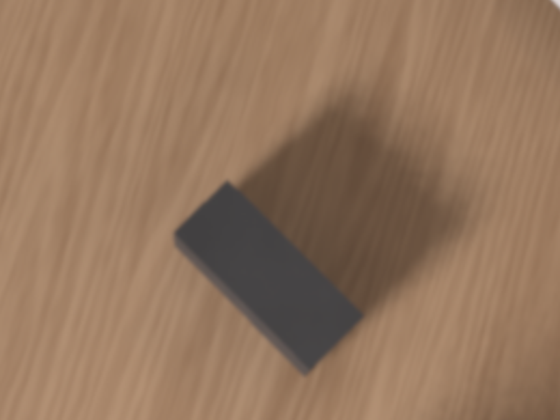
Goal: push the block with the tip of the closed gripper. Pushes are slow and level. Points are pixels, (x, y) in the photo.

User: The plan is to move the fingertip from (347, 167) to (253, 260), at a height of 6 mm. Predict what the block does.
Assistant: It slides, and turns counterclockwise by about 45° (seen from above).
